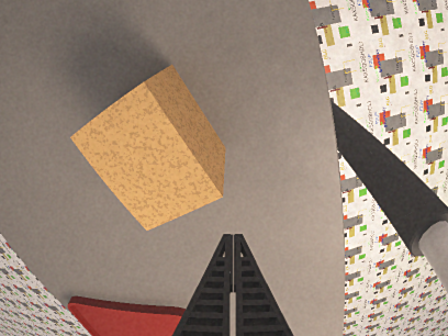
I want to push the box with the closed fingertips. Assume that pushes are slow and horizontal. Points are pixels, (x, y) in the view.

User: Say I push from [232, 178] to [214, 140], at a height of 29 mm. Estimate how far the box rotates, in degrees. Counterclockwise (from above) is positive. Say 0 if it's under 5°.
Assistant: 19
